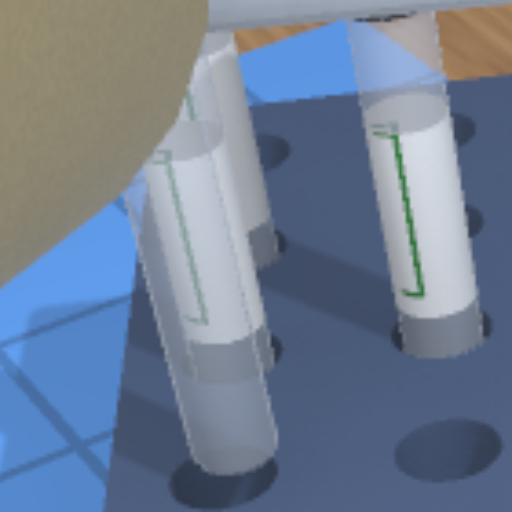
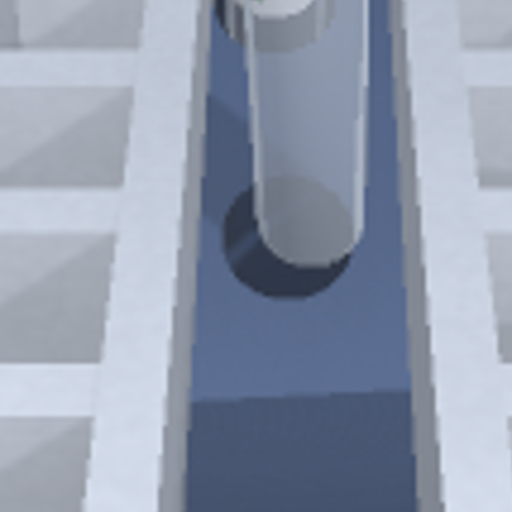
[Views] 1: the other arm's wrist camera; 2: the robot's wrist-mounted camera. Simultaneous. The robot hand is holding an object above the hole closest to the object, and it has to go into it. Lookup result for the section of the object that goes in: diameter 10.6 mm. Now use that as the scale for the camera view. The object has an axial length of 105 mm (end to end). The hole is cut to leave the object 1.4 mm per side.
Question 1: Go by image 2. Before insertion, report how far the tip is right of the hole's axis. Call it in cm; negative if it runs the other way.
0.23
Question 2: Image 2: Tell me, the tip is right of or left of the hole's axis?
Right
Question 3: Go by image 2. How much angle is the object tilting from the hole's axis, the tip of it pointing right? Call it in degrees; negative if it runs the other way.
0.8
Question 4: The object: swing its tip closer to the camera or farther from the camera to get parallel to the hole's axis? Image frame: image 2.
Farther
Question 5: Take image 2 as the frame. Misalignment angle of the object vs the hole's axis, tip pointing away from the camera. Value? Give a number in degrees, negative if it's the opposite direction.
-1.9
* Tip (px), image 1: x=236, y=453
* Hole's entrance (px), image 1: x=223, y=477
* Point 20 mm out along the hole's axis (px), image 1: x=189, y=338
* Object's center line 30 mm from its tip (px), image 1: x=182, y=231
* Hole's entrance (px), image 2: x=288, y=236
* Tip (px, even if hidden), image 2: x=310, y=221
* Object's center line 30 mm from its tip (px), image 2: x=307, y=60
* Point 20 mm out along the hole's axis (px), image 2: x=286, y=142
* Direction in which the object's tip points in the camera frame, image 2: [0.01, 0.66, 0.75]
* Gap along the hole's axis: 0.33 cm
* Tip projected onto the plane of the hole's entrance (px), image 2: x=310, y=236
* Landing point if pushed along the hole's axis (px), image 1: x=241, y=475
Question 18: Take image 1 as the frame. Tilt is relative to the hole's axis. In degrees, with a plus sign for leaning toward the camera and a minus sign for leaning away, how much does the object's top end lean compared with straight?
-2.0°
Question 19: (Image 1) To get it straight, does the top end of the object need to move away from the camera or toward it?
Toward
